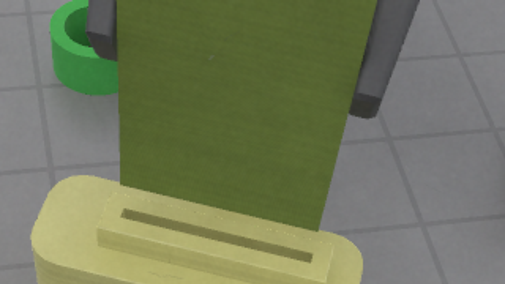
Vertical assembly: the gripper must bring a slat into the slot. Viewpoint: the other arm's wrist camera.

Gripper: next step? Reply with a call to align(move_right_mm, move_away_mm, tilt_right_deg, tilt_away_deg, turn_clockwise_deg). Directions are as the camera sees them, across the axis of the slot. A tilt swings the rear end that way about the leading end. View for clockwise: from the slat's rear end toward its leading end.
align(0.0, 0.0, 0, 0, 0)
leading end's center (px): (219, 204)
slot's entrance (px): (216, 235)
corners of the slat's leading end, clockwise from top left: (123, 177), (320, 223), (317, 232), (120, 185)
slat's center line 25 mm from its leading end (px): (228, 125)
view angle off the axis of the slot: 41.0°
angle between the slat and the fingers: 59.4°
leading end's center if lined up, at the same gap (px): (219, 204)
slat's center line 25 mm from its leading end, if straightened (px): (228, 125)
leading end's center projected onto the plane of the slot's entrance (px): (216, 235)
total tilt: 0.0°
